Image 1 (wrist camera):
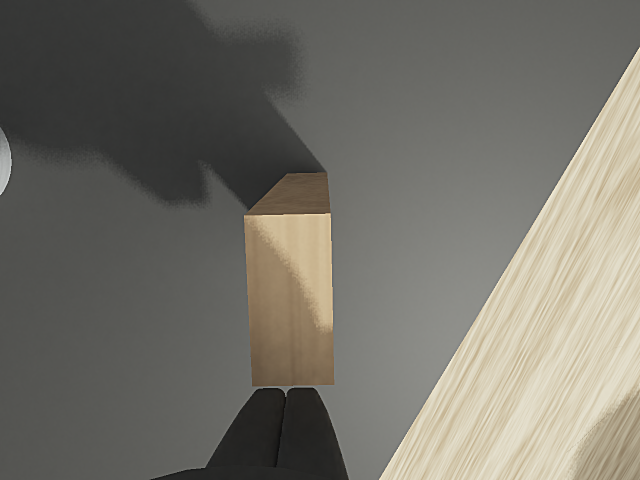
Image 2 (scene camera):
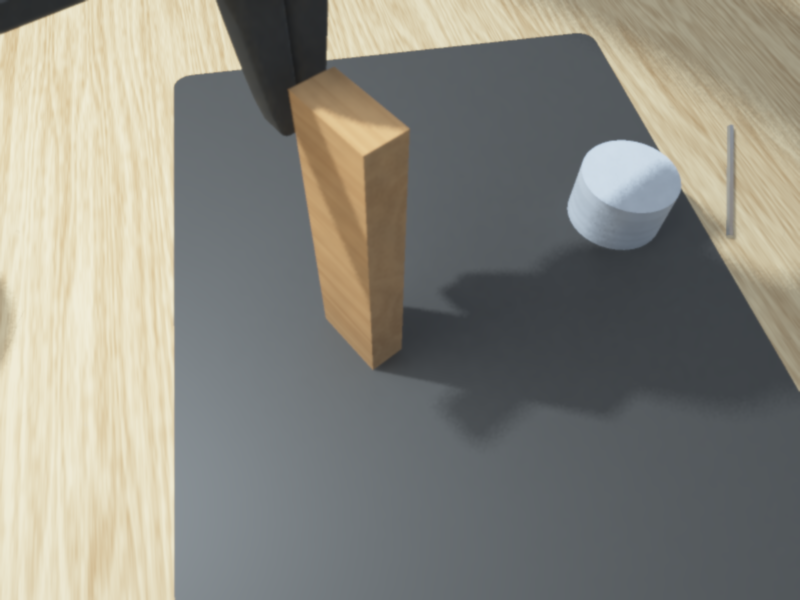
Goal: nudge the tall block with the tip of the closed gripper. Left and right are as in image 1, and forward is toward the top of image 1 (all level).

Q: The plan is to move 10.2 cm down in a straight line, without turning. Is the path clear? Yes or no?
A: No
